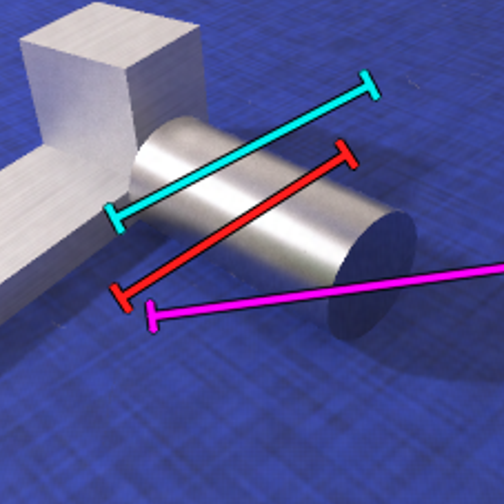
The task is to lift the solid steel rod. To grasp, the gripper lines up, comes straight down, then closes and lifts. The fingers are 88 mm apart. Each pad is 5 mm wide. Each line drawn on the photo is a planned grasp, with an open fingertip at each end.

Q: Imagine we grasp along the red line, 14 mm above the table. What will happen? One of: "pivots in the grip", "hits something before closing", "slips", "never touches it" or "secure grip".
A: secure grip
